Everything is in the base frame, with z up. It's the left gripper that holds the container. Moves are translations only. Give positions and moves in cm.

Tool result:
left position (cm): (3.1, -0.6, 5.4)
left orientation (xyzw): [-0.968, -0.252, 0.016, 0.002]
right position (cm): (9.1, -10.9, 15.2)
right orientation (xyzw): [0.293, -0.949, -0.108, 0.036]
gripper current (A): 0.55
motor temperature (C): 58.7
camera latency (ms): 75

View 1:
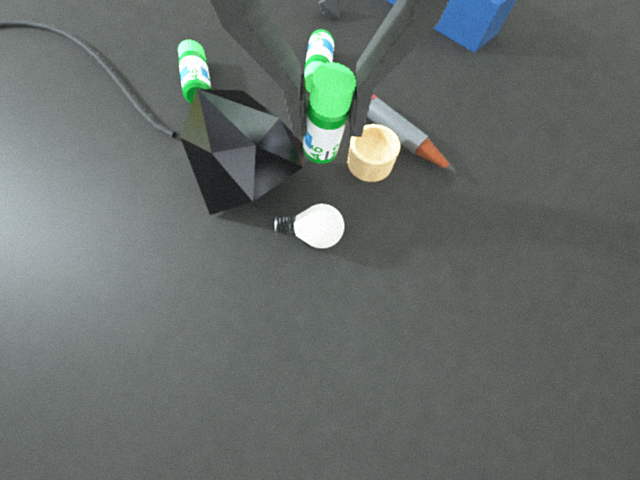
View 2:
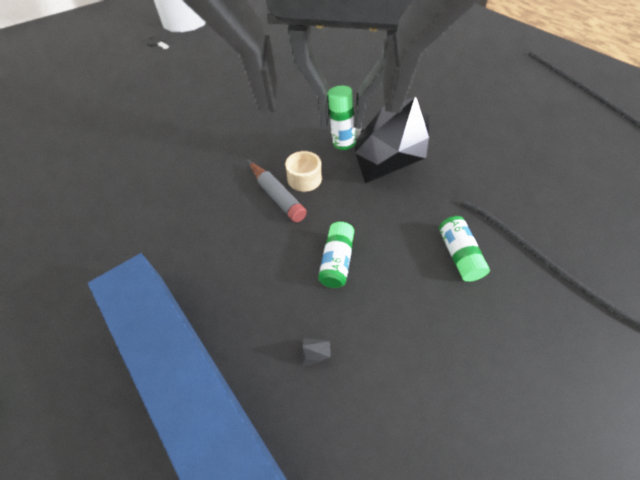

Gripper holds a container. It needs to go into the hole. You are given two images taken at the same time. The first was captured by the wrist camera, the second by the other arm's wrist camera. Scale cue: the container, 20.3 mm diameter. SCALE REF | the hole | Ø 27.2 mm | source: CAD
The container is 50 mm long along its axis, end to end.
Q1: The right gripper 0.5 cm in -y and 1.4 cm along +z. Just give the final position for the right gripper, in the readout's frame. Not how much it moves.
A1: (9.1, -11.4, 16.6)

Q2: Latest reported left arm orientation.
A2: [-0.968, -0.252, 0.016, 0.002]
